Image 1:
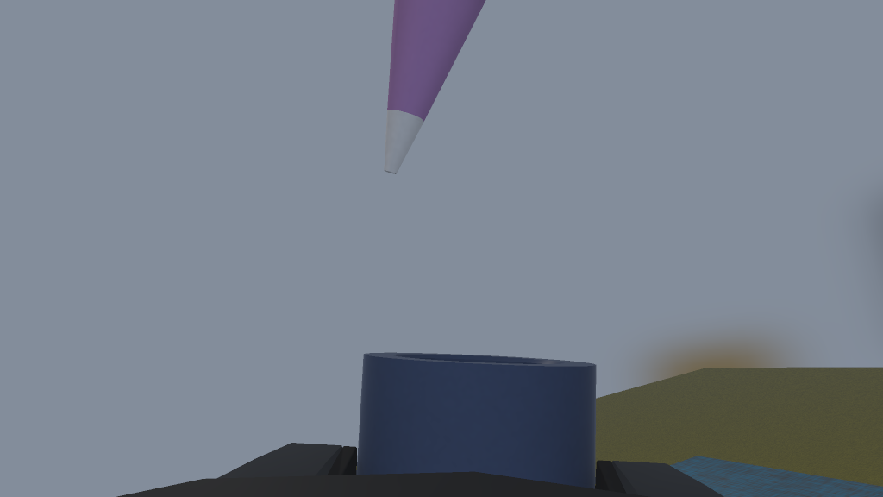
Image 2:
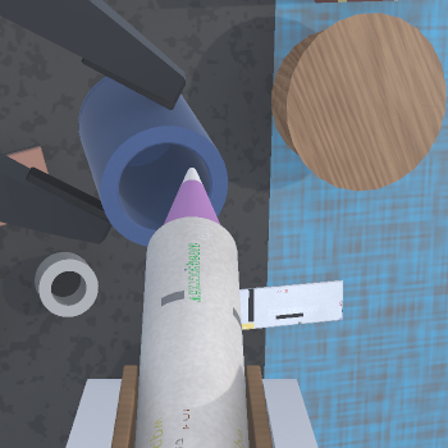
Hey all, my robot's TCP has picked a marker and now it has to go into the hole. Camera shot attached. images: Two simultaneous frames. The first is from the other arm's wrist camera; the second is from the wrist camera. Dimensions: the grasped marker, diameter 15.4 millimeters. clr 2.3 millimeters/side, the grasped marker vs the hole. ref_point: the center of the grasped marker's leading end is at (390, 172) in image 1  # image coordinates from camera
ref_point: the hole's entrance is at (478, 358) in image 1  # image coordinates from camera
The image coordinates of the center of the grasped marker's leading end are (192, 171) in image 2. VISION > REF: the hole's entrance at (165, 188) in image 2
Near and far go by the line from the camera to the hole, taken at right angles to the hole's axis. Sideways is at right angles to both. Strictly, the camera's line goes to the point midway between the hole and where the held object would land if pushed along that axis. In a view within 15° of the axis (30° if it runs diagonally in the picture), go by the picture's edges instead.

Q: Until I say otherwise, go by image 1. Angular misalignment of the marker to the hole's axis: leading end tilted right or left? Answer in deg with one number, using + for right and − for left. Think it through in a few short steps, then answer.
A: Leading end at (390, 172)
20 mm back along its center line: (434, 13)
If it were straight, that would be at (398, 16)
The difference has a component of 36.0 px right
At about 8.11 px/mm, that's 36.0 / 8.11 = 4.4 mm
Its back end leans asin(4.4 / 20) = 13° that way, so its leading end points left
Answer: -13

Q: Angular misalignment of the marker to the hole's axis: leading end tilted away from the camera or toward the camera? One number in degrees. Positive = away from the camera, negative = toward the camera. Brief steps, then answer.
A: If it were straight, the marker would be seen about 104° from end-on
It's seen about 96° from end-on
Its back end leans 104 - 96 = 8° toward the camera, so its leading end points away from the camera
Answer: 8

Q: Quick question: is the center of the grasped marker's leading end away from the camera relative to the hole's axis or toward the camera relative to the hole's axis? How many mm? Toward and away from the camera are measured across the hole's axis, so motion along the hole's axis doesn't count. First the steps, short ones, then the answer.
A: Image 1: leading end at (390, 172), hole at (478, 358)
Image 2: leading end at (192, 171), hole at (165, 188)
Let g be the gap along the axis, d the offset away from image 1's camera, and s the offset to the right in image 1
s ≈ -11.7 mm
In image 1 it looks 21.7 mm out along the axis: 1.0 g + 0.04 d = 21.7
In image 2 it looks 6.1 mm across the axis (right is positive): 0.67 d - 0.74 s = 6.1
Solving: g = 21.9 mm, d = -3.8 mm
Answer: Toward, 3.8 mm

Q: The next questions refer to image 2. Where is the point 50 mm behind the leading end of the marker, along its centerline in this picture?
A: (192, 337)

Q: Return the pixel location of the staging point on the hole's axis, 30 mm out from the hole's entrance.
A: (193, 247)

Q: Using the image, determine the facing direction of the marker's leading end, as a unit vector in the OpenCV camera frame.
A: [0.00, -0.64, 0.77]

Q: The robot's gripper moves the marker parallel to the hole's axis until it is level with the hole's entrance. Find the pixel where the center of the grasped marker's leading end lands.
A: (170, 133)

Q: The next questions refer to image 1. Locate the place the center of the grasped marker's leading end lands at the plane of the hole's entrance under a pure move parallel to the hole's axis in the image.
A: (380, 355)
